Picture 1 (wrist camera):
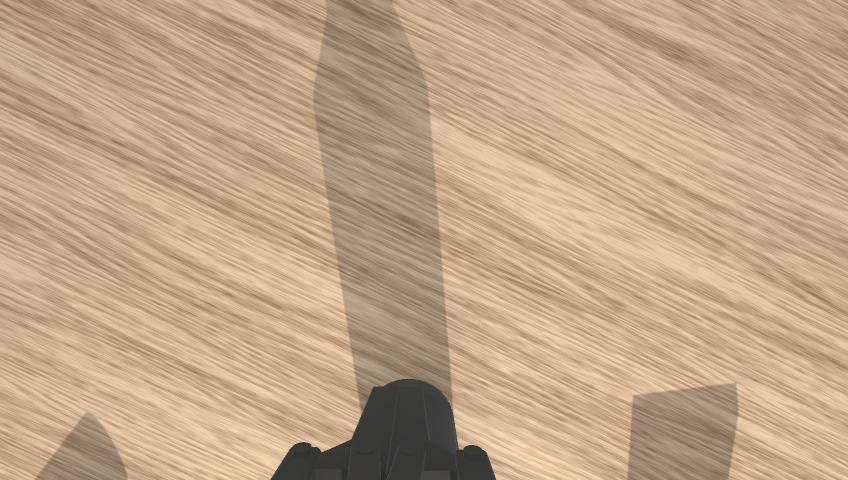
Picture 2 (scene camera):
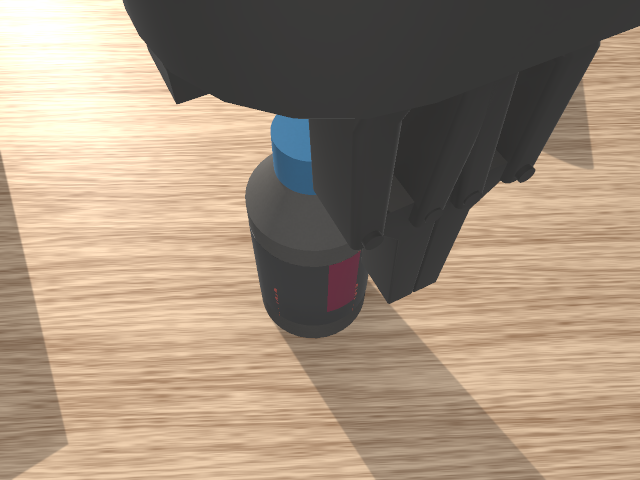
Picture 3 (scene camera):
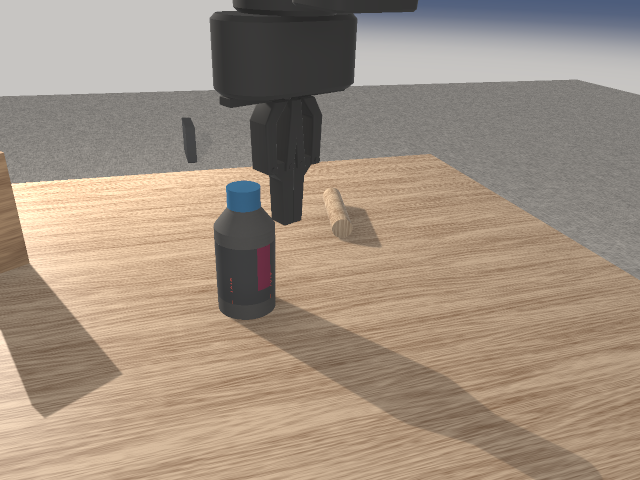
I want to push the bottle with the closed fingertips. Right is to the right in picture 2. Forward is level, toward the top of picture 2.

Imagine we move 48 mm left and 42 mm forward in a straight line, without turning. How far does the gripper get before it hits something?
About 34 mm
